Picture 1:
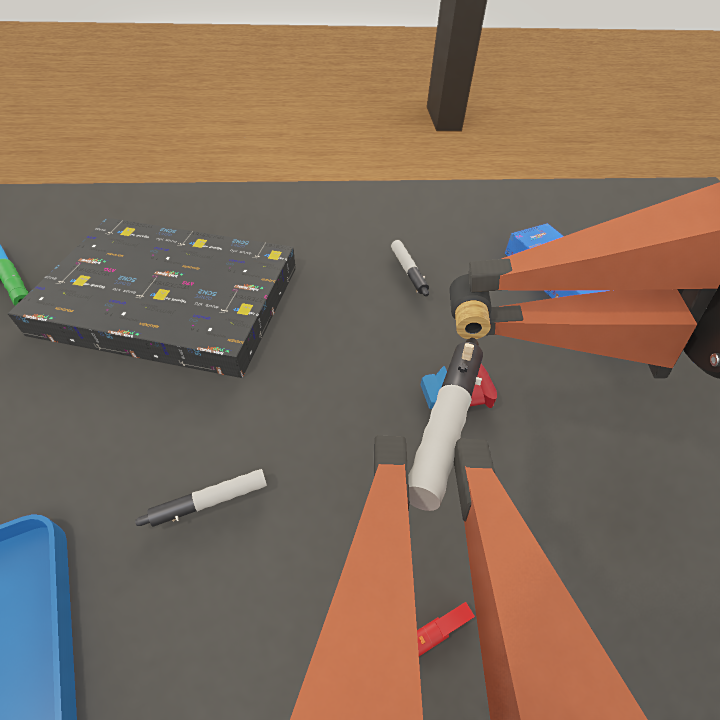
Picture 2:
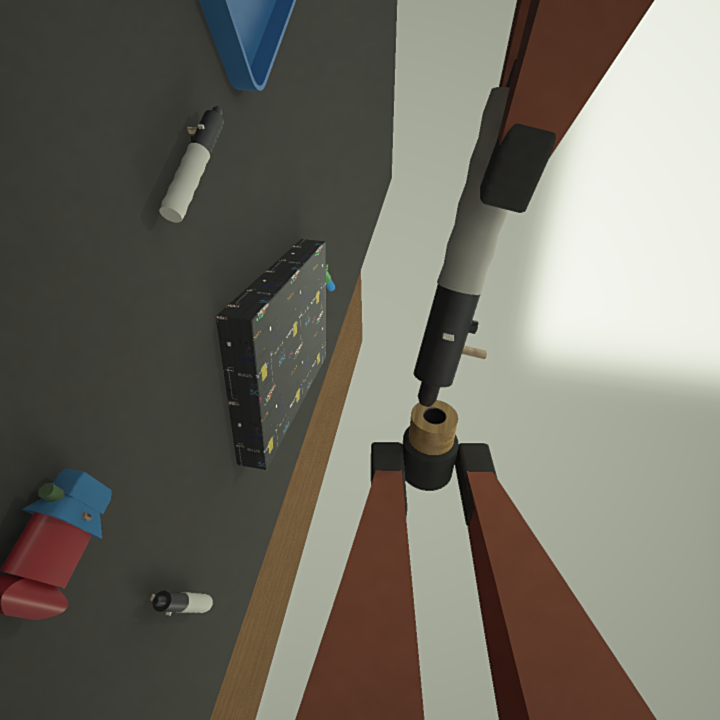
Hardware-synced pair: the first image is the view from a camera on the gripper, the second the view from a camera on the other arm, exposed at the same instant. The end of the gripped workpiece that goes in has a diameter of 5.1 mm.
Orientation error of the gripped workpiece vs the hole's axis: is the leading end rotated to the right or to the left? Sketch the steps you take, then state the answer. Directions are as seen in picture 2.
Leading end at (425, 403)
30 mm back along its center line: (457, 294)
If it were straight, that would be at (438, 306)
The difference has a component of 16.8 px to the right
At about 4.42 px/mm, that's 16.8 / 4.42 = 3.8 mm
Its tail end leans asin(3.8 / 30) = 7° that way, so its leading end points to the left
=> Left
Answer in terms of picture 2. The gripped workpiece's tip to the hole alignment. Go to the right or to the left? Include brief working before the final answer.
Leading end at (425, 403), hole at (434, 415)
Gap along the axis ≈ 4.0 mm
Pushed straight in, it lands at (423, 414)
Its miss has a component of 10.9 px to the left
Scale that way ≈ 3.78 px/mm
Offset = 10.9 / 3.78 = 2.9 mm
=> Right
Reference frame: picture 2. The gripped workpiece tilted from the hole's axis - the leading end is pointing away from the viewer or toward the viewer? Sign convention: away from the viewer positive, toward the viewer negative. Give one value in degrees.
-18
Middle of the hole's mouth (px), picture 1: (473, 328)
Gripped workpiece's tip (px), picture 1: (472, 341)
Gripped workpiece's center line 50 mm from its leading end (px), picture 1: (441, 437)
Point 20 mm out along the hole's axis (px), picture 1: (478, 369)
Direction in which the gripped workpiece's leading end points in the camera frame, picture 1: [0.36, -0.61, 0.70]
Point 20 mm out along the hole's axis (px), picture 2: (443, 357)
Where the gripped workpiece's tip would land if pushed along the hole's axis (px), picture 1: (471, 333)
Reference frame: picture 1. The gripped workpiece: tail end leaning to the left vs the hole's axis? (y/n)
Yes
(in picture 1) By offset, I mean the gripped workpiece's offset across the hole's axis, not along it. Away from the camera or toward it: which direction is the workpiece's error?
Away from the camera.
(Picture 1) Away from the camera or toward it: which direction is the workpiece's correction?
Toward the camera.
